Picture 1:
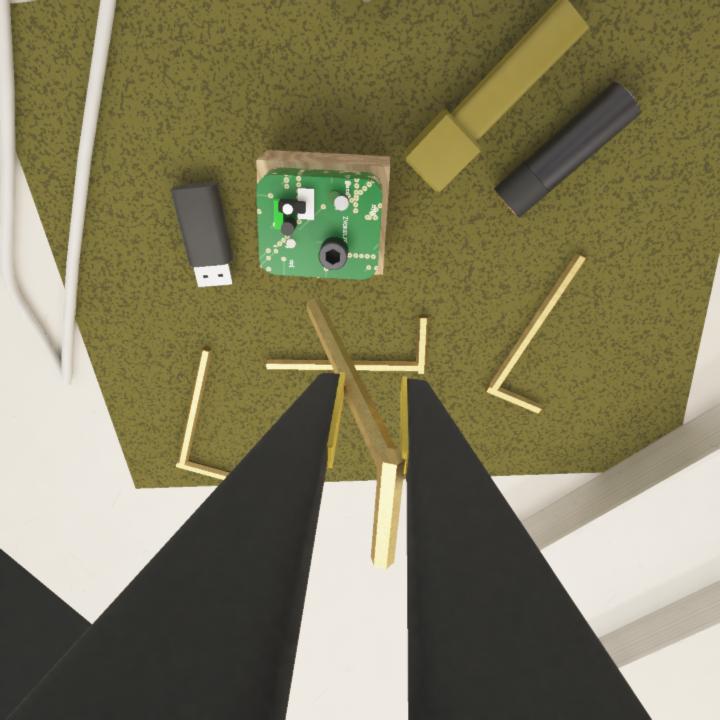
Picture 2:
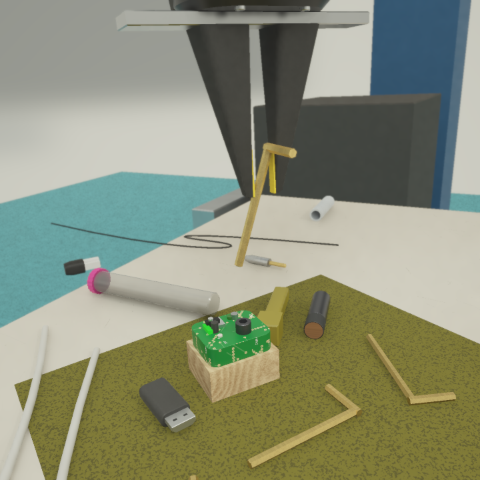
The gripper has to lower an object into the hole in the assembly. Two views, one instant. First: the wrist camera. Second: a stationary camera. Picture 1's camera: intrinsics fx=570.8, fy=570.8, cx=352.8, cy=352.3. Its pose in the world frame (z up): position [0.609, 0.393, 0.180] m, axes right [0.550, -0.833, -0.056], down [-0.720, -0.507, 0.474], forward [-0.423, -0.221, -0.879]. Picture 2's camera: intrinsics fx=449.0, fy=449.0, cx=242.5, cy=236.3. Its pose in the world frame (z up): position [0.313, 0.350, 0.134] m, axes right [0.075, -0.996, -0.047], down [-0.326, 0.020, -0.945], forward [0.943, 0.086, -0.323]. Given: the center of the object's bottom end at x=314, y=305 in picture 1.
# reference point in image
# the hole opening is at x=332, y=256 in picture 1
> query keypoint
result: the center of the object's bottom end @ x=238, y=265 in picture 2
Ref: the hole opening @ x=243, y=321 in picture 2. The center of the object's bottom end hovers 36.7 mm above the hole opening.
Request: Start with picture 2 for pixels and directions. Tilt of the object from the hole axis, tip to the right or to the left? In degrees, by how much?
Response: left, 17°
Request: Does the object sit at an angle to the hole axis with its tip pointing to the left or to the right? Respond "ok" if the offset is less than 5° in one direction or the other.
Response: left
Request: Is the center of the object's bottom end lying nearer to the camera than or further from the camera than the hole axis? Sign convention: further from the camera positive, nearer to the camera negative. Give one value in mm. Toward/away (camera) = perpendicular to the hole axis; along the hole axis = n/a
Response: -2.2
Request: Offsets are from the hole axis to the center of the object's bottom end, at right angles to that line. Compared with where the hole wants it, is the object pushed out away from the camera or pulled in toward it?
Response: Pulled in
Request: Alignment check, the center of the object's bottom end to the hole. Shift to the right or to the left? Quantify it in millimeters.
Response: right, 1.1 mm
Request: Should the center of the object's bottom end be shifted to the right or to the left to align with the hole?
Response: right
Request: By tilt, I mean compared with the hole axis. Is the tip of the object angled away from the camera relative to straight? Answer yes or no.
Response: no
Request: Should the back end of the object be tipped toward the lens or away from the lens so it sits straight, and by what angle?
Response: Toward the lens, 7°
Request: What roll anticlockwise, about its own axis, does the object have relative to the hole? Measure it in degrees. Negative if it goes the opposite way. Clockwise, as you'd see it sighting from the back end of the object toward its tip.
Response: 0
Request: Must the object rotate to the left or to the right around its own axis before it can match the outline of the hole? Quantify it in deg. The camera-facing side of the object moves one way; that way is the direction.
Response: 0°
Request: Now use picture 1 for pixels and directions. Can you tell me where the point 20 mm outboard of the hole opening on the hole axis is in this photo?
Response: x=326, y=278
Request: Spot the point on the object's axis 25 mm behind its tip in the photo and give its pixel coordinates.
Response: x=335, y=349
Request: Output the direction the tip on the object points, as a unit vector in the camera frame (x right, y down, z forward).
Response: [-0.26, -0.49, 0.83]
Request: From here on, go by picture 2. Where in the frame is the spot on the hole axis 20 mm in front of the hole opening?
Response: x=241, y=290
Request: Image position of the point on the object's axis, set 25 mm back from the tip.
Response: x=249, y=223
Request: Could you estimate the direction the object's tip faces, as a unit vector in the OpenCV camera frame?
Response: [-0.24, 0.95, 0.20]
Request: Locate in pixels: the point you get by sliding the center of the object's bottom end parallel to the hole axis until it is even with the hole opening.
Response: x=241, y=323
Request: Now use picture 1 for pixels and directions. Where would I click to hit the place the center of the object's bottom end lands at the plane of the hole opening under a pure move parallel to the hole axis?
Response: x=326, y=261
